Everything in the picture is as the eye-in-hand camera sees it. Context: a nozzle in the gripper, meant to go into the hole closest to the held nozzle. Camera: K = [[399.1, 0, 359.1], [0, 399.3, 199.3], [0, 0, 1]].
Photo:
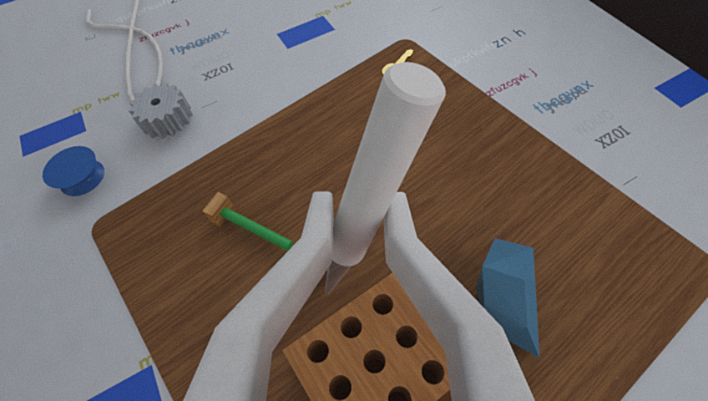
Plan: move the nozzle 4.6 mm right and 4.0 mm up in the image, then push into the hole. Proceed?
No. Swing the nozzle's top 16 degrees left and 7 degrees down in the image, pivoting on its leading end. Then make that move, and push it straight in.
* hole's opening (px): x=351, y=327
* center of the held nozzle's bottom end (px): x=327, y=292
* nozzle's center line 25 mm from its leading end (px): x=339, y=264
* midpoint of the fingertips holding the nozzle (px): x=358, y=208
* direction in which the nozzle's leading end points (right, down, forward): [-0.23, 0.59, 0.77]
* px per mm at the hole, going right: 1.7
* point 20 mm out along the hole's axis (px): x=348, y=318
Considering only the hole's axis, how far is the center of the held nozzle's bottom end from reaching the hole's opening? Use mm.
Unclear from nearly end-on: probably 77 to 103 mm. A side view would settle it.
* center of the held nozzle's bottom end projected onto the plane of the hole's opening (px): x=343, y=334
